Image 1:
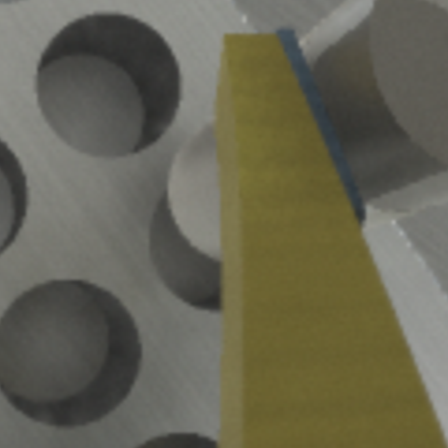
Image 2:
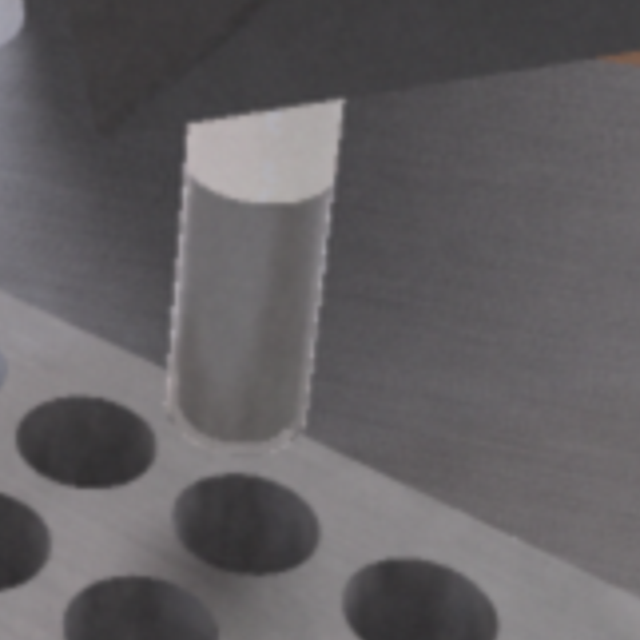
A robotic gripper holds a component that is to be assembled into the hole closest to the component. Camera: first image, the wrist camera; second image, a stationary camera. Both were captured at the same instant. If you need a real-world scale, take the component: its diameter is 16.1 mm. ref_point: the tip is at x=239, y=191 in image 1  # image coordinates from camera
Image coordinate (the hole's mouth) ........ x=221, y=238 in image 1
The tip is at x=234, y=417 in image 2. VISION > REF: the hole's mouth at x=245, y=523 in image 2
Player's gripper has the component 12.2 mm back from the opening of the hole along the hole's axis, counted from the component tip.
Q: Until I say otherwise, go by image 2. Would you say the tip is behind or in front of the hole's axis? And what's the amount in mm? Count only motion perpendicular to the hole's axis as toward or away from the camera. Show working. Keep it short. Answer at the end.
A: Tip at x=234, y=417, hole at x=245, y=523
Gap along the axis ≈ 12.2 mm
Pushed straight in, it lands at x=225, y=496
Its miss has a component of 22.8 px away from the viewer
Scale that way ≈ 5.71 px/mm
Offset = 22.8 / 5.71 = 4.0 mm
So: behind, 4.0 mm

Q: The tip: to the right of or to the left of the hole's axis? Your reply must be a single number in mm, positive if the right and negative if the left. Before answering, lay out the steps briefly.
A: Tip at x=234, y=417, hole at x=245, y=523
Gap along the axis ≈ 12.2 mm
Pushed straight in, it lands at x=225, y=496
Its miss has a component of 23.4 px to the left
Scale that way ≈ 8.65 px/mm
Offset = 23.4 / 8.65 = 2.7 mm
So: -2.7

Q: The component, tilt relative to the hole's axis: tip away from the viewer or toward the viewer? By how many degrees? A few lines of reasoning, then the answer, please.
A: Tip at x=234, y=417
30 mm back along its center line: x=257, y=195
If it were straight, that would be at x=260, y=205
The difference has a component of 9.7 px away from the viewer
At about 5.12 px/mm, that's 9.7 / 5.12 = 1.9 mm
Its rear end leans asin(1.9 / 30) = 4° that way, so its tip points toward the viewer
So: toward, 4°
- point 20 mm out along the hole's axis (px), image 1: x=261, y=232
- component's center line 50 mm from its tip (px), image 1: x=395, y=102
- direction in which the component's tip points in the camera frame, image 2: [0.00, 0.89, 0.45]
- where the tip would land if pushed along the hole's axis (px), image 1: x=216, y=197
